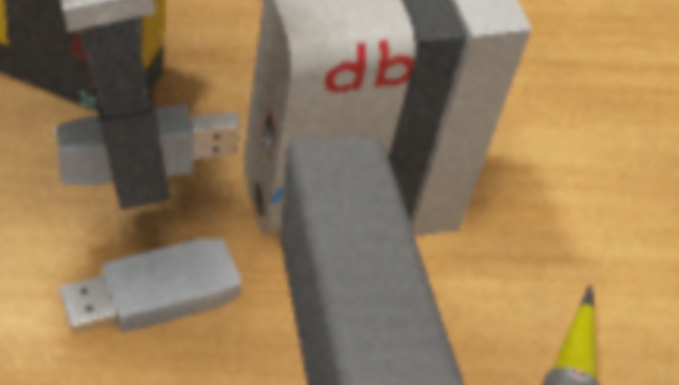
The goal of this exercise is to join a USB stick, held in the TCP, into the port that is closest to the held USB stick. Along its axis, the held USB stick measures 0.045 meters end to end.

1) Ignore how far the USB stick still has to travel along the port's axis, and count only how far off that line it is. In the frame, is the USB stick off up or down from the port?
up
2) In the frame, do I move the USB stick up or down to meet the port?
down
